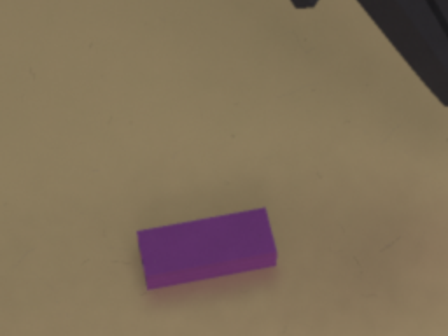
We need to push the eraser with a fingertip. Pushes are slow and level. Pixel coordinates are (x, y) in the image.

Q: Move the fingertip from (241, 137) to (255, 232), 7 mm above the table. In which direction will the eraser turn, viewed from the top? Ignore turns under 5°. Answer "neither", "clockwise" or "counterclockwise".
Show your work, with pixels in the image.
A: In the image, it goes mostly down.
The center of mass is at (206, 248).
The push's line passes right of the center of mass.
Pushing down, right of the center of mass, turns it clockwise.
Answer: clockwise
